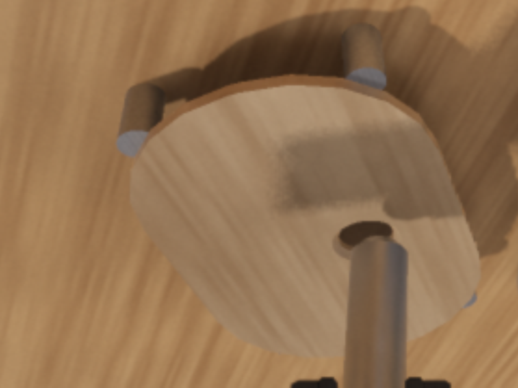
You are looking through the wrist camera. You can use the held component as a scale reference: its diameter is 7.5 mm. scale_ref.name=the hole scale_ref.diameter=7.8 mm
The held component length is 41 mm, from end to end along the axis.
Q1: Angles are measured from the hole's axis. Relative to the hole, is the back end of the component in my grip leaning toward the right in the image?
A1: No

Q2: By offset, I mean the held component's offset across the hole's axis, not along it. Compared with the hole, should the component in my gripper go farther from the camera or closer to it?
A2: It should go farther from the camera.

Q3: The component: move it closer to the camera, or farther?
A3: Farther

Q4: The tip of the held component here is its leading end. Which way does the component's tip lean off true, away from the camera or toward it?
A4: Toward
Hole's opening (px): [366, 241]
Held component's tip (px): [379, 244]
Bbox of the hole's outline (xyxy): [338, 224, 394, 257]
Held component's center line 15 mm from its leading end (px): [375, 365]
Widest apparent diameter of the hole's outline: 56 px
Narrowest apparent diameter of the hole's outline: 33 px
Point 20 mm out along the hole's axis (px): [378, 385]
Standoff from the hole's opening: 4.9 mm
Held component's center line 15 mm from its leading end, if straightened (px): [390, 357]
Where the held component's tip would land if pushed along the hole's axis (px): [376, 212]
